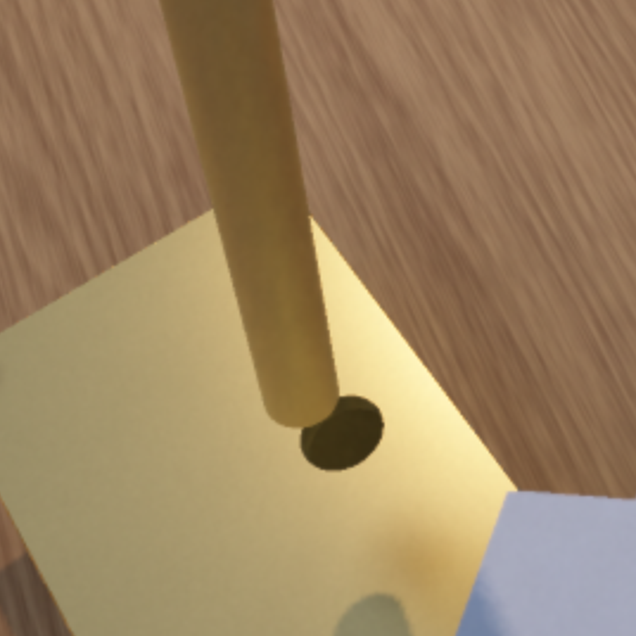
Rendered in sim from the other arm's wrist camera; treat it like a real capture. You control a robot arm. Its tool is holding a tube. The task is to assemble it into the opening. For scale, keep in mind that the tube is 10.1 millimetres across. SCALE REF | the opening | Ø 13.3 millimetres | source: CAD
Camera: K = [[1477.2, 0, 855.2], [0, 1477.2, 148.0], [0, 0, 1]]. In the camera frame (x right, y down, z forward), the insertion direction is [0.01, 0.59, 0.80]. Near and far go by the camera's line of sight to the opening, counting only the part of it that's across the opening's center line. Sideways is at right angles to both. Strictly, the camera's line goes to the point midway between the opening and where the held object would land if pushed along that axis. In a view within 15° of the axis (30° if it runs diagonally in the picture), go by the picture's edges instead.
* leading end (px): (301, 395)
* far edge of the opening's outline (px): (322, 404)
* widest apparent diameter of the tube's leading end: 77 px
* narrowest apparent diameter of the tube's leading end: 63 px
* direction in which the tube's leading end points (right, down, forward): [-0.19, 0.60, 0.78]
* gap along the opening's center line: 0.0293 m
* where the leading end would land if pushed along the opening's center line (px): (360, 481)
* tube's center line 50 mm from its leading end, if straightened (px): (162, 193)
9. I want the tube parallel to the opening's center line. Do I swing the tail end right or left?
left
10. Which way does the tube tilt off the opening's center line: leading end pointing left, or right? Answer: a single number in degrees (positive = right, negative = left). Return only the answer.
-10
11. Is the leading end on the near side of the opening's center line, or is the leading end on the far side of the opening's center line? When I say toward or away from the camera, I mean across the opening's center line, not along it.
near side
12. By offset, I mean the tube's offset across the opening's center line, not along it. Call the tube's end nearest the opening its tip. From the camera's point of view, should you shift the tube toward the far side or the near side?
The far side
